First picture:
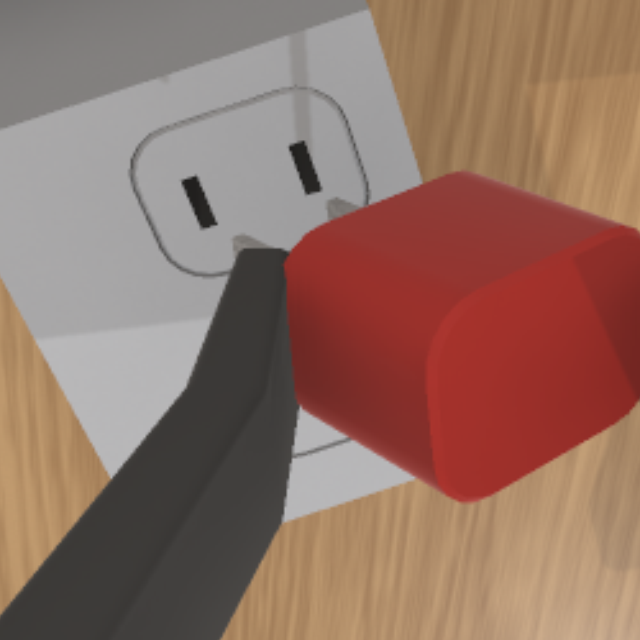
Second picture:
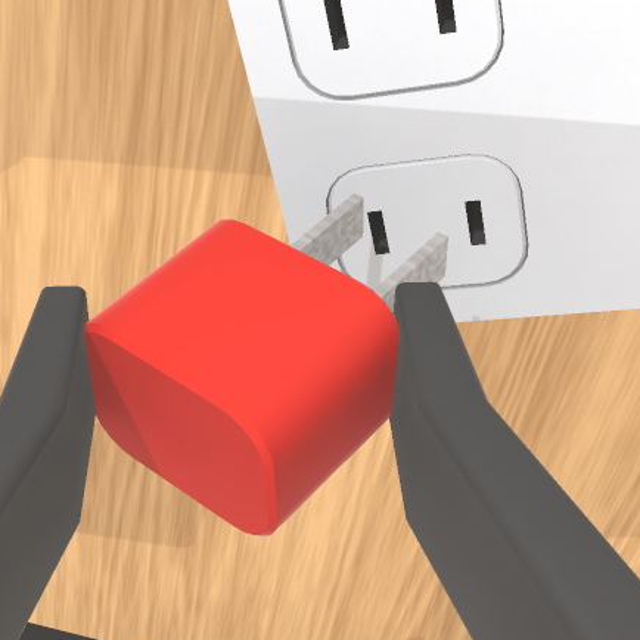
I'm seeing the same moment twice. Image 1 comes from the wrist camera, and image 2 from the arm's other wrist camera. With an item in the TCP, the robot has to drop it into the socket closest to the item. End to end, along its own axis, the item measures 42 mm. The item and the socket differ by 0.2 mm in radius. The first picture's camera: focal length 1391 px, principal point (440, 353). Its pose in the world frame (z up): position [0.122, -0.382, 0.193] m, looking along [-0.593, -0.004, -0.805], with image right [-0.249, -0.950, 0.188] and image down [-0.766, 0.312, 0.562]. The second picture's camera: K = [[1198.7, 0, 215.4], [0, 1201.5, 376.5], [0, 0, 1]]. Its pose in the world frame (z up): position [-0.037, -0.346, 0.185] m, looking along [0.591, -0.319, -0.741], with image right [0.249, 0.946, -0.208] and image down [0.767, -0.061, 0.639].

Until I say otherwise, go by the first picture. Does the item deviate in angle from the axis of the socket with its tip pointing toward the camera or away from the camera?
Away

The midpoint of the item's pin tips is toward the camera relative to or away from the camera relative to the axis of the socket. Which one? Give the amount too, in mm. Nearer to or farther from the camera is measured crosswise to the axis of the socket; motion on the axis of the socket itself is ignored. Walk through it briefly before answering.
The first picture: tip at (287, 242), socket at (252, 185)
The second picture: tip at (401, 232), socket at (426, 228)
Let g be the gap along the axis, d the offset away from the first picture's camera, and s the offset to the right in the first picture
s ≈ 2.7 mm
In the first picture it looks 6.8 mm out along the axis: 0.47 g + 0.88 d - 0.02 s = 6.8
In the second picture it looks 0.9 mm out along the axis: 0.55 g - 0.83 d + 0.08 s = 0.9
Solving: g = 7.2 mm, d = 3.9 mm
=> Away, 3.9 mm

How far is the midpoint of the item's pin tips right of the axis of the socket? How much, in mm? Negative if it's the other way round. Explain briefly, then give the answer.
Tip at (287, 242), socket at (252, 185)
Gap along the axis ≈ 7.2 mm
Pushed straight in, it lands at (280, 211)
Its miss has a component of 23.5 px right
Scale that way ≈ 8.77 px/mm
Offset = 23.5 / 8.77 = 2.7 mm
=> 2.7

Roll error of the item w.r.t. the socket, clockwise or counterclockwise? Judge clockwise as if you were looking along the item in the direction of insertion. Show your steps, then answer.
Across its tip, its midline runs from (283, 216) to (290, 267)
Matched to the socket, that would run from (278, 218) to (295, 264)
So it's rolled about 13° clockwise
=> Clockwise

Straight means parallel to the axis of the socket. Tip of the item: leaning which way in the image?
Left

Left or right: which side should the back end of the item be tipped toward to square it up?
Left
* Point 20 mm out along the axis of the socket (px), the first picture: (267, 276)
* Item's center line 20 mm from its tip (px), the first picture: (400, 294)
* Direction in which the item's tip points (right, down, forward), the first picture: [-0.65, -0.32, 0.69]
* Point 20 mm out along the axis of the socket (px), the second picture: (413, 320)
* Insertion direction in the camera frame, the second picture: [0.21, -0.64, 0.74]
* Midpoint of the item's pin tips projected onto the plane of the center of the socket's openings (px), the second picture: (406, 202)

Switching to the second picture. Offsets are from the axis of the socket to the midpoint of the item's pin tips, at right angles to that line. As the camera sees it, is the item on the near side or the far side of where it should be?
the near side

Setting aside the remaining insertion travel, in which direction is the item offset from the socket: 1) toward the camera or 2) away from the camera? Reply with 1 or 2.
1

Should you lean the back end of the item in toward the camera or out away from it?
toward
